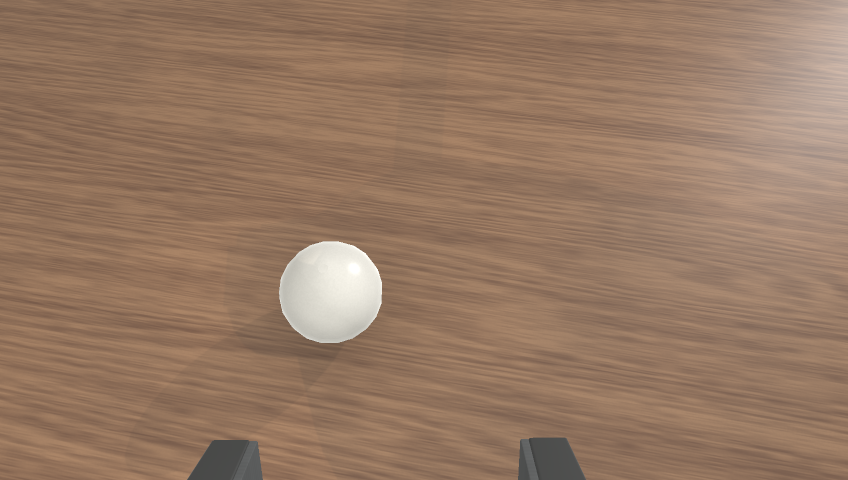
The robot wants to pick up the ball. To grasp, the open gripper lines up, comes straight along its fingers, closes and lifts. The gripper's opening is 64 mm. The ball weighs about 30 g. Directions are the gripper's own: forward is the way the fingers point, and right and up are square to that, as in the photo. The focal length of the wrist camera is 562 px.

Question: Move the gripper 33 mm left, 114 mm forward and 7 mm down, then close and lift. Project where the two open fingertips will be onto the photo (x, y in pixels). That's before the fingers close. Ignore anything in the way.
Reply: [259, 298] and [402, 297]

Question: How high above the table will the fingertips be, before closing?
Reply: 26 mm

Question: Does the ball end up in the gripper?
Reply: Yes
